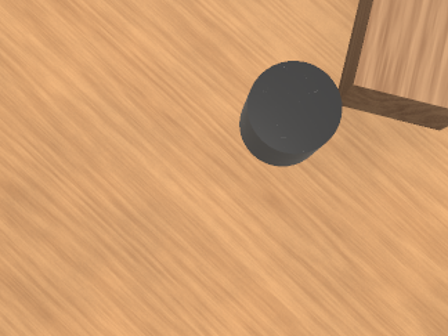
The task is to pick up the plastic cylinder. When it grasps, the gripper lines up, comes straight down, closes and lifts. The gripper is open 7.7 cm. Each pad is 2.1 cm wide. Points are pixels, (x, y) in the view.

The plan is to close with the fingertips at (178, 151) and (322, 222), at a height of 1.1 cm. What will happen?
The fingers miss it, and close on air.
